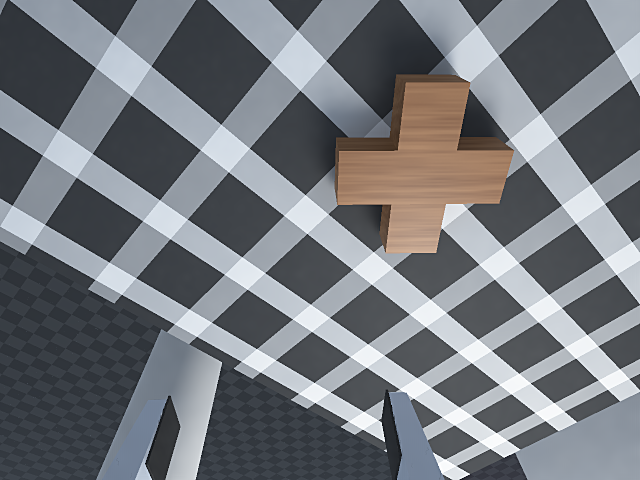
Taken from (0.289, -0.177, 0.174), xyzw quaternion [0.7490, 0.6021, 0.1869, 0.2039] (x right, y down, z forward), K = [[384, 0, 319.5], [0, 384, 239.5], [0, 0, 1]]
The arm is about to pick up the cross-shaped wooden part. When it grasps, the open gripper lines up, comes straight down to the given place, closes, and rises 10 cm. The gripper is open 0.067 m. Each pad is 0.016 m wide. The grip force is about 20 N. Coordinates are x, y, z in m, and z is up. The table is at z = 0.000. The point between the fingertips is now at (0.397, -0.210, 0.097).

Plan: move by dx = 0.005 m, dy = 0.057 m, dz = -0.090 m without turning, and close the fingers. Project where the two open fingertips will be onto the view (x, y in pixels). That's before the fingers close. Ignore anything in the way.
(333, 241) and (462, 239)

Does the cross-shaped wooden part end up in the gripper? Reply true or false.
true

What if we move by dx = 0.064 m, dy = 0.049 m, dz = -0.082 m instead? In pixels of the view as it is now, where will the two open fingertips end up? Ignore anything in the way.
(340, 335) and (455, 332)

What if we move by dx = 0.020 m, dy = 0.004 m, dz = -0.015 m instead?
(217, 404) and (392, 399)
